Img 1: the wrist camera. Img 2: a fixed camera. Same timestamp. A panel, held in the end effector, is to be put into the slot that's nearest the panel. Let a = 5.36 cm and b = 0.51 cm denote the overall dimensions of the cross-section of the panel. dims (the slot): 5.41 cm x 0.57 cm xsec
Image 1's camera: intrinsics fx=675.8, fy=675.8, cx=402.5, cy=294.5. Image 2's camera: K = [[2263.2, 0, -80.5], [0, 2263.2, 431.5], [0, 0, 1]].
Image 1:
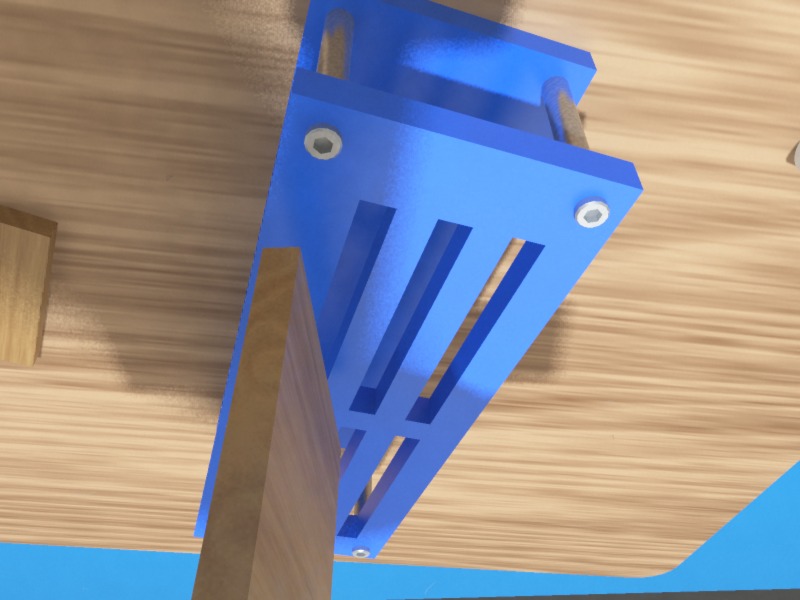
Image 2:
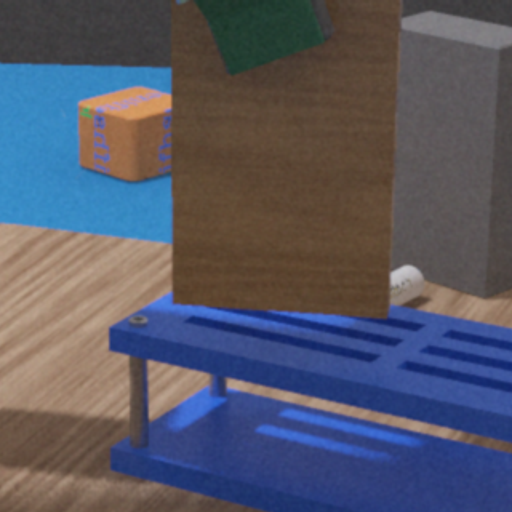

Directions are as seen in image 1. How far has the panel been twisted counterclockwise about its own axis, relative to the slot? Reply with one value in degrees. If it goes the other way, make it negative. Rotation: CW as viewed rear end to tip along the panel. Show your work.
Across its tip, its midline runs from (293, 365) to (324, 364)
Matched to the slot, that would run from (293, 361) to (324, 367)
So it's rolled about 20° counterclockwise
Answer: +20
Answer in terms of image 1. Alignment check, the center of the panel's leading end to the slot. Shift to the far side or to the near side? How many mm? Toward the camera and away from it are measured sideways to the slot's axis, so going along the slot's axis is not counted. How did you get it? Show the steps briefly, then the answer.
Image 1: tip at (308, 364), slot at (335, 319)
Image 2: tip at (279, 308), slot at (279, 338)
Let g be the gap along the axis, d the offset away from image 1's camera, and s the offset to the right in image 1
s ≈ -3.6 mm
In image 1 it looks 7.9 mm out along the axis: 0.76 g + 0.65 d + 0.01 s = 7.9
In image 2 it looks -0.2 mm across the axis (right is positive): 0.94 d + 0.34 s = -0.2
Solving: g = 9.5 mm, d = 1.1 mm
Answer: near side, 1.1 mm
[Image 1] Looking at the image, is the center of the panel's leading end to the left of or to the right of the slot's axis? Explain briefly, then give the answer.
Tip at (308, 364), slot at (335, 319)
Gap along the axis ≈ 9.5 mm
Pushed straight in, it lands at (313, 321)
Its miss has a component of 20.9 px left
Scale that way ≈ 5.75 px/mm
Offset = 20.9 / 5.75 = 3.6 mm
Answer: left
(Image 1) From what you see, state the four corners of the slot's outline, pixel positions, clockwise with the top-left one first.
(359, 199), (396, 208), (317, 404), (290, 400)
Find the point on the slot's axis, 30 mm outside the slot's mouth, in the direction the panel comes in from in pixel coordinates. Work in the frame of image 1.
(321, 476)
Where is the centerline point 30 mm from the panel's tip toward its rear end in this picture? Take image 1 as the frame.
(288, 542)
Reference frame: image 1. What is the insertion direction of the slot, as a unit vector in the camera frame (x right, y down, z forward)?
[0.00, -0.73, 0.68]
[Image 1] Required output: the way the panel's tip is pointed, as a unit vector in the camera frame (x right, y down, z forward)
[0.00, -0.73, 0.68]
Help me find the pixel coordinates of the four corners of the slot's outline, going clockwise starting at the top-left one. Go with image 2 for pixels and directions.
(181, 321), (193, 315), (382, 355), (371, 362)
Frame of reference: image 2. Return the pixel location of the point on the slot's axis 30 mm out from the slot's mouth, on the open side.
(281, 225)
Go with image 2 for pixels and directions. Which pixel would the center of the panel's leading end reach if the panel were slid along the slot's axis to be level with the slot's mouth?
(278, 343)
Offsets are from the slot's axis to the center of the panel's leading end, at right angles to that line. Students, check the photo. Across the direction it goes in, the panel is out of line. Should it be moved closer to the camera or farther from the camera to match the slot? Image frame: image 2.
Farther
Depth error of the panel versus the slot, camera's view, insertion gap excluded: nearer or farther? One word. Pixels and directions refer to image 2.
nearer
